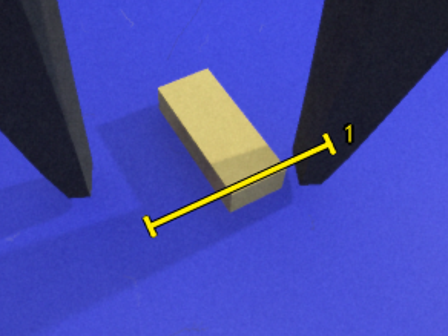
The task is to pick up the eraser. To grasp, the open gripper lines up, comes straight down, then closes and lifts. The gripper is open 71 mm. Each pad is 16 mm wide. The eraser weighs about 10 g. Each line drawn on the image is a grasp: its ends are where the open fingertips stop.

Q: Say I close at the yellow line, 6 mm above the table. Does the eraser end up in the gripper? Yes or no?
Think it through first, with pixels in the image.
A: Open fingertips: (149, 226) and (329, 143)
Way in: clear.
The fingers overlap it by 6 mm from their tips.
Width at the pads: 21 mm
Once gripped, the pads press on it head-on.
Weight: about 10 g
Center of mass: (218, 136), 21 mm horizontally from the middle of where it's gripped
The pads can hold that.
Answer: Yes
